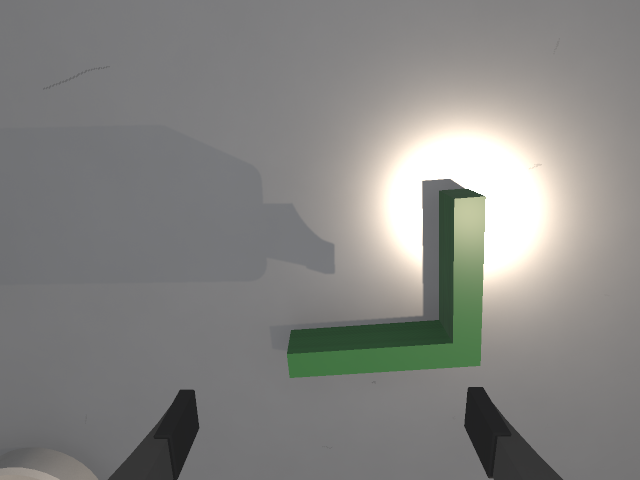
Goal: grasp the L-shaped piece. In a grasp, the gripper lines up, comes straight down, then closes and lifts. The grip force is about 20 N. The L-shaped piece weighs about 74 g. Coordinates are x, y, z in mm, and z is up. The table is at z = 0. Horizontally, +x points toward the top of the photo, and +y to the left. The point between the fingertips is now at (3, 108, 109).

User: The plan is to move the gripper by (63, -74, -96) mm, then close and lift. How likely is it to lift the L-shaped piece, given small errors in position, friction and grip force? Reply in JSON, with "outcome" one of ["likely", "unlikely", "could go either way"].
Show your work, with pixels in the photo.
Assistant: Open fingertips: (381, 188) and (555, 185)
Their height above the table: 13 mm
Way in: clear.
The fingers overlap it by 15 mm from their tips.
Width at the pads: 15 mm
Once gripped, the pads press on it head-on.
Weight: about 74 g
Center of mass: (413, 313), 73 mm horizontally from the middle of where it's gripped
The pads can hold that.
Answer: {"outcome": "likely"}

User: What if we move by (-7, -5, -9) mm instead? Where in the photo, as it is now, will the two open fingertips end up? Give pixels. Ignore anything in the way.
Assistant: (220, 409) and (469, 407)

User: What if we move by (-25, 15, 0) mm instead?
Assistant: (162, 467) and (416, 466)

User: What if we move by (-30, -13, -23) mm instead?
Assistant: (252, 432) and (471, 430)

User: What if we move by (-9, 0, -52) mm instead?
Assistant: (233, 350) and (425, 348)

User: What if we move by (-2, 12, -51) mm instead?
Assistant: (207, 339) and (402, 336)

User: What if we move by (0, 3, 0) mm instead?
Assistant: (189, 408) and (456, 406)

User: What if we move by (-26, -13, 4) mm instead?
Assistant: (235, 478) and (497, 477)
